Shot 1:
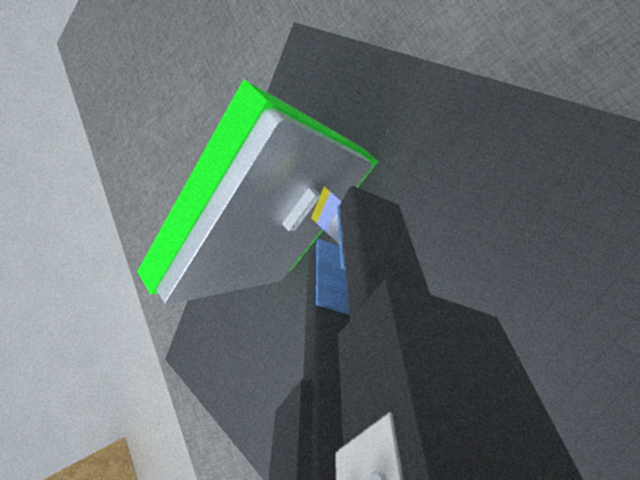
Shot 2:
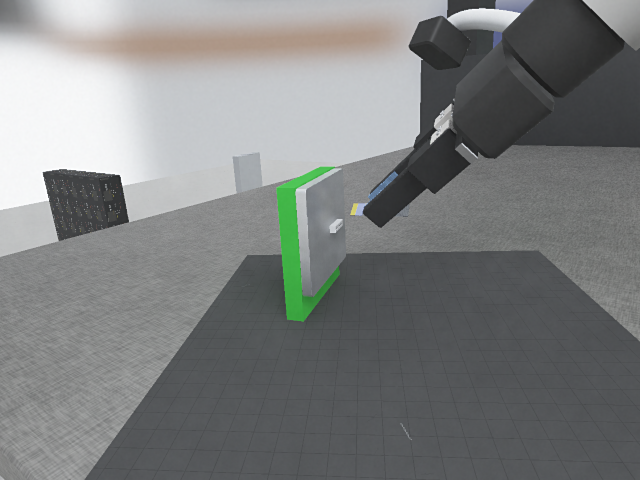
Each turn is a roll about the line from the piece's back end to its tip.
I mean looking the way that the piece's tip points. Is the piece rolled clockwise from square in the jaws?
no
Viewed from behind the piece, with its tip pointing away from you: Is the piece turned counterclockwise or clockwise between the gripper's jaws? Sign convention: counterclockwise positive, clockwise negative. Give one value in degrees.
6.4
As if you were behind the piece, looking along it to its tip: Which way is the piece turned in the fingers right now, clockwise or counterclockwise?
counterclockwise
